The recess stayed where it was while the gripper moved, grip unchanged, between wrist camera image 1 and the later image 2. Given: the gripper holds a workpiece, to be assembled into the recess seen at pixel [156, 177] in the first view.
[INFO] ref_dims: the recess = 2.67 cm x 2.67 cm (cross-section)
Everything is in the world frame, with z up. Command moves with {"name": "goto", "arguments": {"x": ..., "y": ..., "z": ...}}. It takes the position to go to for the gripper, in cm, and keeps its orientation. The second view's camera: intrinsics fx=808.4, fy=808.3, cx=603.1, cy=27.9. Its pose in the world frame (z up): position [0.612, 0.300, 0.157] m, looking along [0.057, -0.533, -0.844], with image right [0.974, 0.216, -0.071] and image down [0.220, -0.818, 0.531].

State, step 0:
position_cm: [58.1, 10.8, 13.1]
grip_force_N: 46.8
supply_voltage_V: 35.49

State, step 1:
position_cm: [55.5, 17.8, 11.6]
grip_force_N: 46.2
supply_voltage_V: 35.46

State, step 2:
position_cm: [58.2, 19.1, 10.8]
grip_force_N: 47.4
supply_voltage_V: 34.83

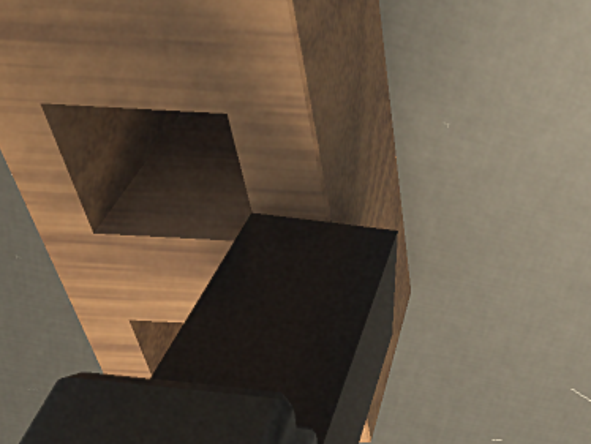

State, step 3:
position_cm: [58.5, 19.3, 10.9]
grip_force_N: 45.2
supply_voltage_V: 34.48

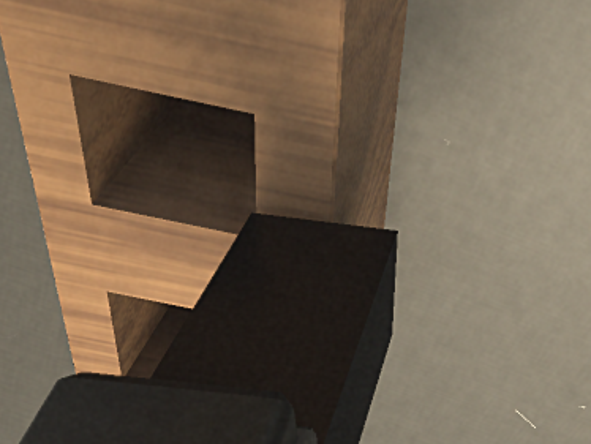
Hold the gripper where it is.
{"name": "goto", "arguments": {"x": 58.5, "y": 19.3, "z": 10.9}}
